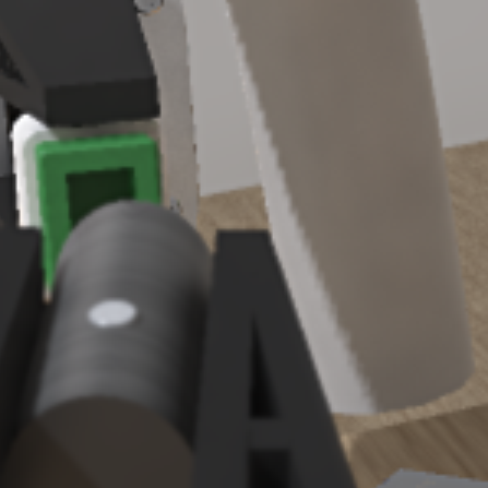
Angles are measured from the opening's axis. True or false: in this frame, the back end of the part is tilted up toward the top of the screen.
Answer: False
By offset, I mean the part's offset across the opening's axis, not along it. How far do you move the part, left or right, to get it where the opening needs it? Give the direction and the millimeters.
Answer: 1 mm left
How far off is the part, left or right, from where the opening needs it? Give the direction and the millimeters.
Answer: 1 mm right
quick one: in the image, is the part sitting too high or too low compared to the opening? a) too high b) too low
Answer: a
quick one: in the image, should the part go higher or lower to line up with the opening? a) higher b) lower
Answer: b
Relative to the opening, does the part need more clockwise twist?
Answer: No.
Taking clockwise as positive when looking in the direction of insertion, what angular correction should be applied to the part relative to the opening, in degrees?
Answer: -3°
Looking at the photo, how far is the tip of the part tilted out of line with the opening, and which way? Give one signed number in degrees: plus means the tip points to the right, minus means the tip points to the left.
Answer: 10°
